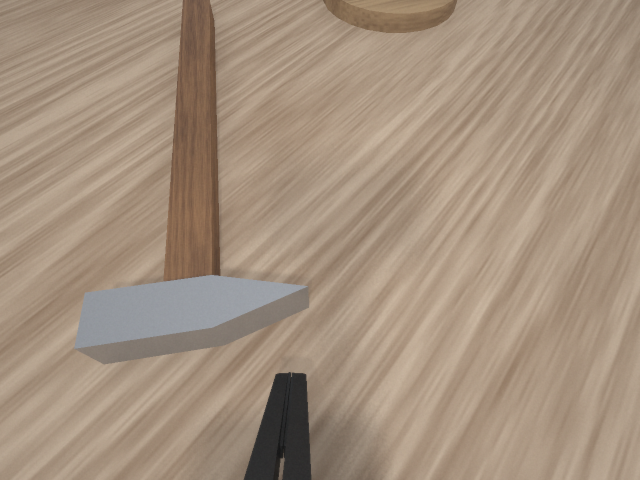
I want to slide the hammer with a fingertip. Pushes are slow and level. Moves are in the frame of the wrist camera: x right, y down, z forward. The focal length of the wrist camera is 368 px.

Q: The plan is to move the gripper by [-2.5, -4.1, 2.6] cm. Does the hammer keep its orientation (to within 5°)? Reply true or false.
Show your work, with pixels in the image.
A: The push goes from [291, 377] to [236, 257].
In the image, it goes mostly up.
The center of mass is at [186, 271]. Projected to the push's height, it's at [183, 266].
The push's line passes right of the center of mass.
Pushing up, right of the center of mass, turns it counterclockwise.
Answer: false

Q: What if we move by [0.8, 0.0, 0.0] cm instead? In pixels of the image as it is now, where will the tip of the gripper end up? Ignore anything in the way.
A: [313, 376]
